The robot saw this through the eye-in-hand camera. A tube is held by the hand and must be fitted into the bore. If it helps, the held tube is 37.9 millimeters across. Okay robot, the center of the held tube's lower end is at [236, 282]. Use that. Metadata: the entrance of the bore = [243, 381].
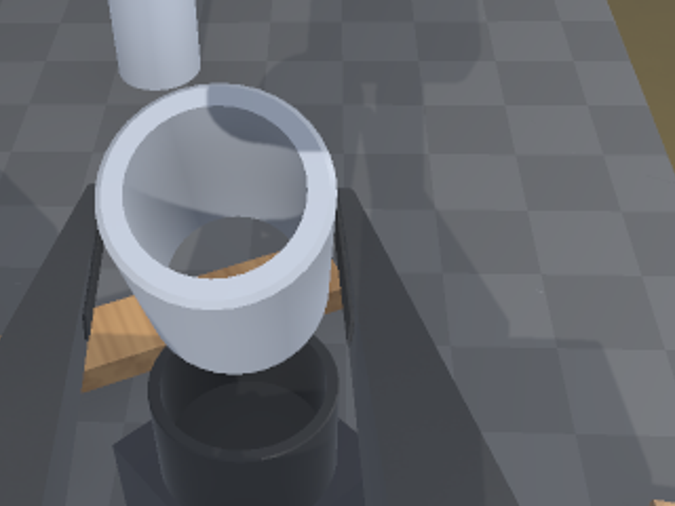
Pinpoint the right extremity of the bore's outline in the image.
[326, 375]
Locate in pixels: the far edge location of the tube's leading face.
[227, 196]
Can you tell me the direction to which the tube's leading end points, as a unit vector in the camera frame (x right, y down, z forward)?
[0.05, 0.29, 0.96]
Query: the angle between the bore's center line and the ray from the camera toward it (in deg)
39
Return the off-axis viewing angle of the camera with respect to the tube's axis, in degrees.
17
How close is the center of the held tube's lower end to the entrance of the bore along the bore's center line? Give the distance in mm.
34.0 mm
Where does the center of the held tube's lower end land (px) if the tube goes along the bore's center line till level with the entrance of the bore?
[243, 388]
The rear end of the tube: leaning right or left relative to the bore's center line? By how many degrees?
3° left
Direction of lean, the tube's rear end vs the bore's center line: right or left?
Left
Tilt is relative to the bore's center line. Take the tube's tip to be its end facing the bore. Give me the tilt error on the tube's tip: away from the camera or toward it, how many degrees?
Away from the camera, 28°
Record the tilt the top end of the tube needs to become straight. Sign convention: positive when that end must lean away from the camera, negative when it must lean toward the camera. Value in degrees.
28°
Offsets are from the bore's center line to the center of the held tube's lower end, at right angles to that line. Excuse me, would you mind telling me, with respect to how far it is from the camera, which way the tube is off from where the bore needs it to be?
Too near the camera
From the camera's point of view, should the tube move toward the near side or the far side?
Toward the far side.
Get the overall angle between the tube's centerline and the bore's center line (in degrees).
29
